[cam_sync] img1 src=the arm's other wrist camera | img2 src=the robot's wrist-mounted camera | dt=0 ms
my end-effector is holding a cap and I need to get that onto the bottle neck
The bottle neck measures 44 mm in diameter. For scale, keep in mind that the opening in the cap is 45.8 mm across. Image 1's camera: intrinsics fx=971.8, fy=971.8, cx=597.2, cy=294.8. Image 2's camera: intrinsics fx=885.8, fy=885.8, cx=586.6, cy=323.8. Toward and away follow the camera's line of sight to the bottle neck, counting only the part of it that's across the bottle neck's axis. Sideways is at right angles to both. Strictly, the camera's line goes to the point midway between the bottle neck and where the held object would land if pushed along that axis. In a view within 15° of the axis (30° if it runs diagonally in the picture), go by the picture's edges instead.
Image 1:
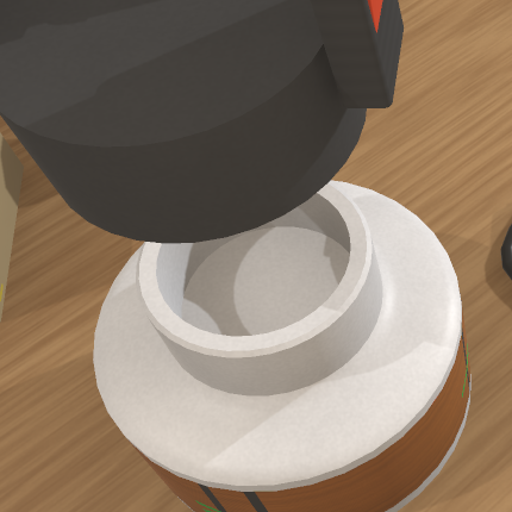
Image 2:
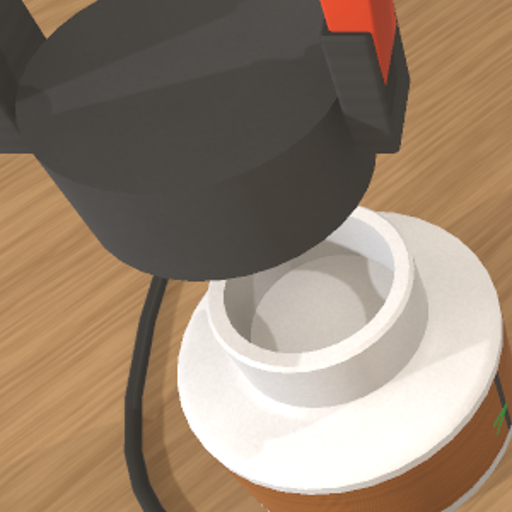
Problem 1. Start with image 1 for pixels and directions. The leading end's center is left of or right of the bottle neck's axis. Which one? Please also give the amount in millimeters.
right, 2.1 mm
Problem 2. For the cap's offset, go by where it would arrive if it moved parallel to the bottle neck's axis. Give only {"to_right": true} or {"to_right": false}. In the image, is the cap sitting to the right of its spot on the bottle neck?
{"to_right": true}
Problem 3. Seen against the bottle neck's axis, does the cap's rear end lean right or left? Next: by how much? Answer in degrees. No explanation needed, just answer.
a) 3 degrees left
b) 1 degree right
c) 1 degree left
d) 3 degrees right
a
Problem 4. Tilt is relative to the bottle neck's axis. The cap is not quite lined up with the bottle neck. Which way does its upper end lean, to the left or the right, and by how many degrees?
To the left, 3°
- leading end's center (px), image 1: (210, 117)
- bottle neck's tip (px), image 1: (254, 254)
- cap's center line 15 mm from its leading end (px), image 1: (176, 46)
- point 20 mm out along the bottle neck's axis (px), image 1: (226, 188)
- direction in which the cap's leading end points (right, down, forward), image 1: [0.00, 0.54, 0.84]
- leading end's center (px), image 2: (233, 165)
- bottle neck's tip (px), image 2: (309, 279)
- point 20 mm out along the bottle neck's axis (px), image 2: (276, 219)
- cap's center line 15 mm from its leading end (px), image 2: (201, 101)
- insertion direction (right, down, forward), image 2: [0.05, 0.53, 0.84]
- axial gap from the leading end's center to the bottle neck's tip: 36.6 mm
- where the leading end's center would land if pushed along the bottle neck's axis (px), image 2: (300, 285)
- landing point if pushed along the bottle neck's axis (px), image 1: (265, 249)
